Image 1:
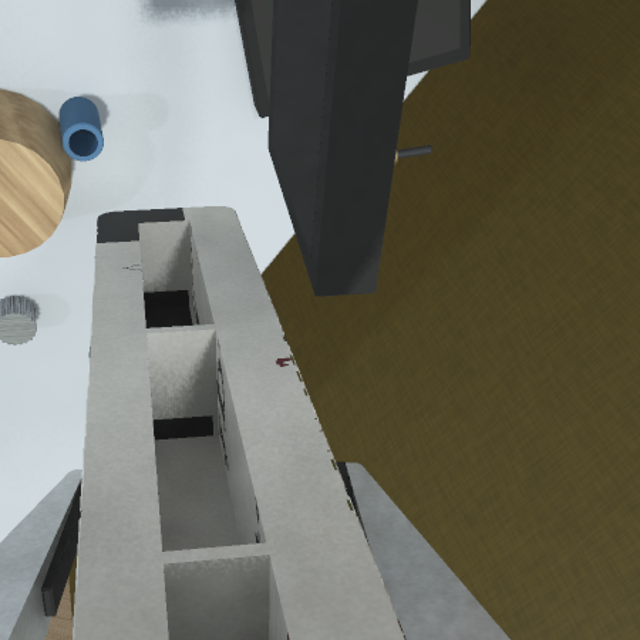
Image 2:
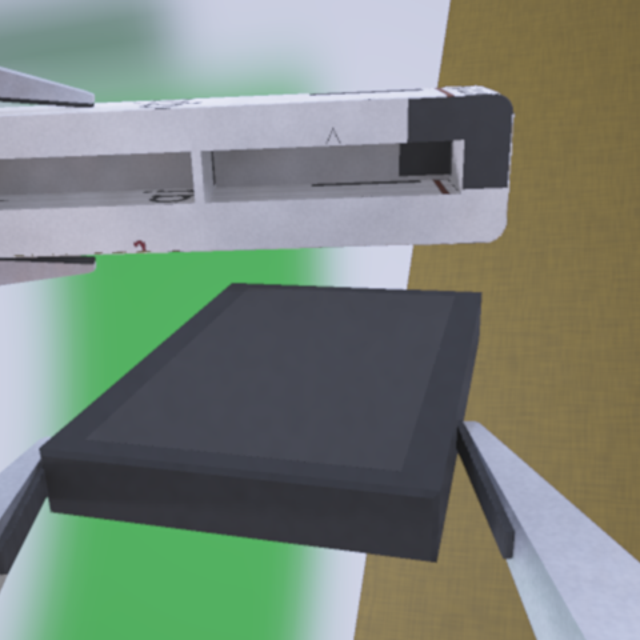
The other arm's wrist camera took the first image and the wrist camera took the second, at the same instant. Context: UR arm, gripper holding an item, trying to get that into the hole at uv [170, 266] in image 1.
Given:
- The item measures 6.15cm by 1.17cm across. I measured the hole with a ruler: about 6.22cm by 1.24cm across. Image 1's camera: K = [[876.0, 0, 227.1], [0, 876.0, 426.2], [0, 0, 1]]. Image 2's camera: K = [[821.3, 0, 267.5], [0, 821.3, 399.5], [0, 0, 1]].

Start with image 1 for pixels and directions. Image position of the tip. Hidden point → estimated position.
(315, 214)

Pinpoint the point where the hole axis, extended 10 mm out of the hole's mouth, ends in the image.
(168, 220)

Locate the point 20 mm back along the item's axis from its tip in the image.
(322, 125)

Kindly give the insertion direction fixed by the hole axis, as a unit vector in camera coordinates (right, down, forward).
[0.02, 0.86, 0.51]

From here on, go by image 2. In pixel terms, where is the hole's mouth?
(331, 172)

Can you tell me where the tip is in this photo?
(352, 309)

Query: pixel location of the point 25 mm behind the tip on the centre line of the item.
(330, 344)

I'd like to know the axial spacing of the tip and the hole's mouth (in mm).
8 mm

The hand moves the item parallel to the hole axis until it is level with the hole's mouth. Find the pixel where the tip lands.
(351, 299)

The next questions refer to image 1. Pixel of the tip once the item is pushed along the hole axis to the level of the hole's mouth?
(314, 250)

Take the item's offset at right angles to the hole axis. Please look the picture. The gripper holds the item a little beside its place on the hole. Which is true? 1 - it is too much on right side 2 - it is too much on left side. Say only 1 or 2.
1

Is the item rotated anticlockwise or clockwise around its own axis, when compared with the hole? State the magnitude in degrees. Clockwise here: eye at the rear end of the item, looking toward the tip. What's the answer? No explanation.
0 degrees

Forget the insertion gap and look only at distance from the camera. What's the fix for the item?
Move it toward the camera.

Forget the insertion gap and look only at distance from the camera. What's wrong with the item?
Too far from the camera.

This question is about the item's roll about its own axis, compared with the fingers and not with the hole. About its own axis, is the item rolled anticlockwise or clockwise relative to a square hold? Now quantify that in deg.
0 degrees

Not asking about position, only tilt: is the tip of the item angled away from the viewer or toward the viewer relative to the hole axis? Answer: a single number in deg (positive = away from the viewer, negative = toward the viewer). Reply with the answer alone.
13

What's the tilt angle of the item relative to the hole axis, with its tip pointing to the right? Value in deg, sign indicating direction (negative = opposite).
-2

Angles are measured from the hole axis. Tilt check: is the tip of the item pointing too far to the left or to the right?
left

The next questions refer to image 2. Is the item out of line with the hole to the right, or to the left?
right

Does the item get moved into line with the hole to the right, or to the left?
left
